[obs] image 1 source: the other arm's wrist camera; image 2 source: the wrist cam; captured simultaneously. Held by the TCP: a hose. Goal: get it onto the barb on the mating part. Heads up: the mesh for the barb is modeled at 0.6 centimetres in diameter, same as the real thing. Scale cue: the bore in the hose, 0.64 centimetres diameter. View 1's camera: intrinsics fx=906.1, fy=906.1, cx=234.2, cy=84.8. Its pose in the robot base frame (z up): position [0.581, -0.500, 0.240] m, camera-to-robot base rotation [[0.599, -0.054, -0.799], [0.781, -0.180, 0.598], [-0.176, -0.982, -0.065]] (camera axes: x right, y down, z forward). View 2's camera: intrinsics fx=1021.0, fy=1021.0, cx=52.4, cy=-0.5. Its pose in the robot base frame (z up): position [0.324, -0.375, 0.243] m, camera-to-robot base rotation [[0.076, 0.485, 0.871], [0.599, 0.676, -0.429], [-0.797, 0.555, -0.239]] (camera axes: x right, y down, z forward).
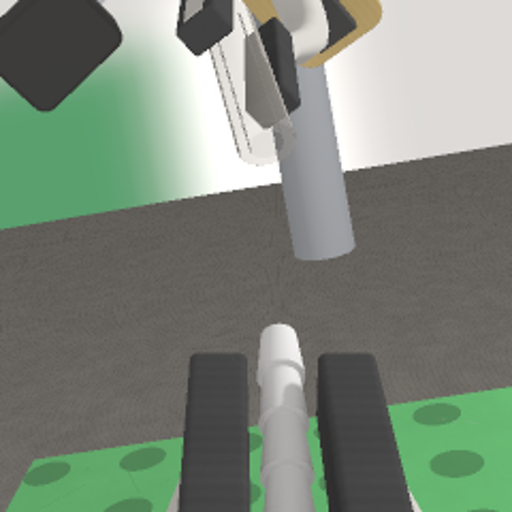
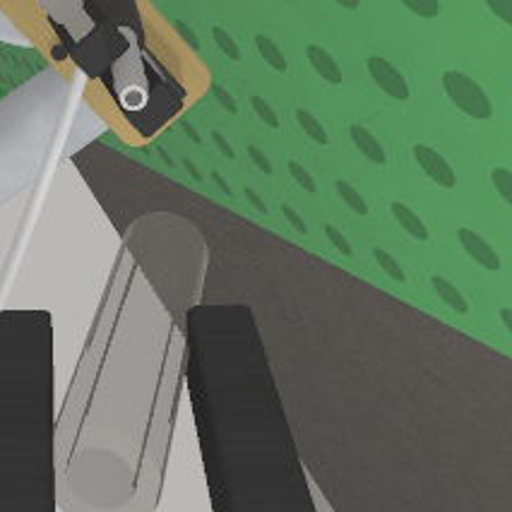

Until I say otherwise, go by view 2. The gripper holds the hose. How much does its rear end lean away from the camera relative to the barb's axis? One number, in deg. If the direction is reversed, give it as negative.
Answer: -4

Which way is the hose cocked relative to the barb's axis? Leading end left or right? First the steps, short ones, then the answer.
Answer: Leading end at (165, 249)
30 mm back along its center line: (122, 399)
If it were straight, that would be at (198, 411)
The difference has a component of 71.8 px left
At about 10.1 px/mm, that's 71.8 / 10.1 = 7.1 mm
Its rear end leans asin(7.1 / 30) = 14° that way, so its leading end points right
Answer: right

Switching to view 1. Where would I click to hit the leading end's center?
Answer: (266, 144)

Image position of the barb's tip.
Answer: (278, 337)

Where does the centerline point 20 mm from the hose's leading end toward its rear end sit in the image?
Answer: (245, 78)

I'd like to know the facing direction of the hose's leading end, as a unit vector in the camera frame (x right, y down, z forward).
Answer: [0.18, 0.60, -0.78]

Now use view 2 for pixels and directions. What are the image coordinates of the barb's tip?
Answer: (133, 98)

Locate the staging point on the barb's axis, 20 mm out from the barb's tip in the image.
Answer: (144, 148)

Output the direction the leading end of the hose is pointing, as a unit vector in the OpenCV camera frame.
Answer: [0.24, -0.27, 0.93]

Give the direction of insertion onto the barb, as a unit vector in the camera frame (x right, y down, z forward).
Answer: [0.00, -0.30, 0.95]

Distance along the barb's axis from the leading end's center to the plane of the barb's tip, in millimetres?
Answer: 49.4 mm

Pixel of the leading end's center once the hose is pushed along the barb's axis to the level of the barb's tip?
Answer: (133, 97)

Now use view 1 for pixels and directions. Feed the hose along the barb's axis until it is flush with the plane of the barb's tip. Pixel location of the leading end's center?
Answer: (278, 337)
